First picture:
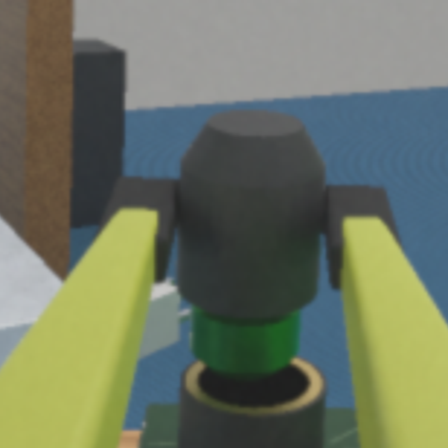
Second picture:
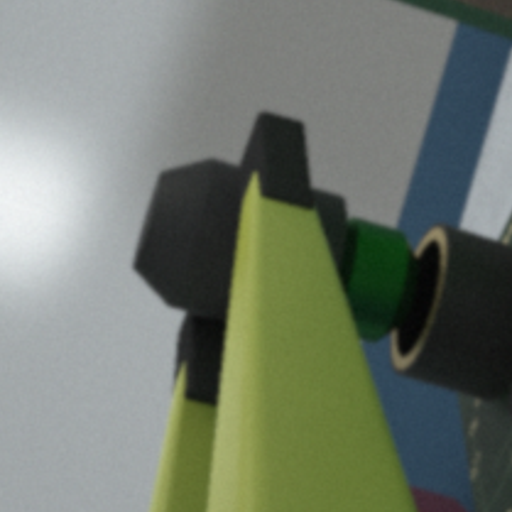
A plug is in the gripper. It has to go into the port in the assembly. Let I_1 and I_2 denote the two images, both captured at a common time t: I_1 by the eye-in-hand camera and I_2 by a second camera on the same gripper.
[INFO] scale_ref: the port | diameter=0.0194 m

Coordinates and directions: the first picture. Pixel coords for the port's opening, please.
[253, 380]
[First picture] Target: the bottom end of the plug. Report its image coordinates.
[243, 360]
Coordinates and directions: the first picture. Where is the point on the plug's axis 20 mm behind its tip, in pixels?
[249, 252]
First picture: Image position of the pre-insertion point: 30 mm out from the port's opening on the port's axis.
[261, 210]
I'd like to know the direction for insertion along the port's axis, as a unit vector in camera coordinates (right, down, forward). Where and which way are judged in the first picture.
[-0.05, 0.99, 0.15]
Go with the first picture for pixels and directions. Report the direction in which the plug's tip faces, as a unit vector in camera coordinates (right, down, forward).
[-0.06, 0.98, 0.20]
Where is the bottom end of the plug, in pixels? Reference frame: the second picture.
[401, 290]
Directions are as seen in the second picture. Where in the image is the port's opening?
[418, 297]
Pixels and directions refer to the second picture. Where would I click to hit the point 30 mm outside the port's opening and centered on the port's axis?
[239, 242]
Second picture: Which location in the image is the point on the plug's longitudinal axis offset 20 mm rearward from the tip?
[285, 258]
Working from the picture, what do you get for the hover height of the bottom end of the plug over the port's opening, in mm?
1.9
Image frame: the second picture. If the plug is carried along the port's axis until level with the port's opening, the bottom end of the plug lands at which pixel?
[412, 294]
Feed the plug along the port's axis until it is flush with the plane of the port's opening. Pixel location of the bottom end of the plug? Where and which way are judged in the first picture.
[243, 370]
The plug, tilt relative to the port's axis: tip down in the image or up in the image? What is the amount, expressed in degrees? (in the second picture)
1 deg up
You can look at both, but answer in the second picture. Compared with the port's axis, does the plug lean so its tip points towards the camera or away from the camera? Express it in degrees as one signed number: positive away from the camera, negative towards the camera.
+3
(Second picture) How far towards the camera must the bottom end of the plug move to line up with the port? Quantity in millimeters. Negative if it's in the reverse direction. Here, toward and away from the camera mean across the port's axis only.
+3.9
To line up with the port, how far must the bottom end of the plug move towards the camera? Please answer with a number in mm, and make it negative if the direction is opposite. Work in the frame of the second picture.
+3.9
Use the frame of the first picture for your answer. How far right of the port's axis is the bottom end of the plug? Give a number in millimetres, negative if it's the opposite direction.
-1.9
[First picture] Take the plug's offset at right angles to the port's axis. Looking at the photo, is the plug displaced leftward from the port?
Yes
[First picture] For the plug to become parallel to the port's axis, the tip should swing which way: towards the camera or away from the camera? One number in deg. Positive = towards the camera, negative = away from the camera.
+3
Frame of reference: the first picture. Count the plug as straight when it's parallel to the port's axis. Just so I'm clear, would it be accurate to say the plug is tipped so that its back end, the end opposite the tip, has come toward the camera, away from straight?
Yes
